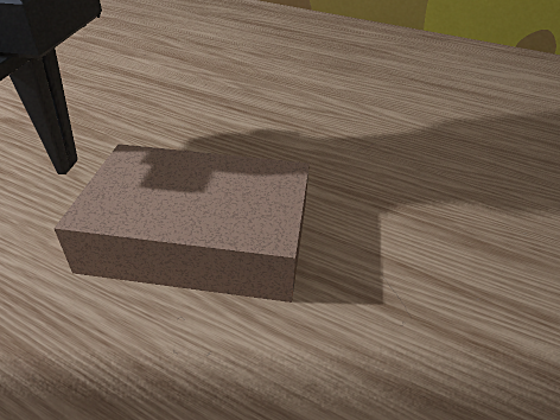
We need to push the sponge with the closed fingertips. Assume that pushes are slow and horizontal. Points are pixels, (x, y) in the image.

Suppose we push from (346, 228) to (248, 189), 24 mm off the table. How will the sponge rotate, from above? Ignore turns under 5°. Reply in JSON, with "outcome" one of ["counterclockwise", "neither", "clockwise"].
{"outcome": "counterclockwise"}

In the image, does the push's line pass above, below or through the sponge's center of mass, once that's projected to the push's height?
Above it

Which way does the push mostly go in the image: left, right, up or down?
left
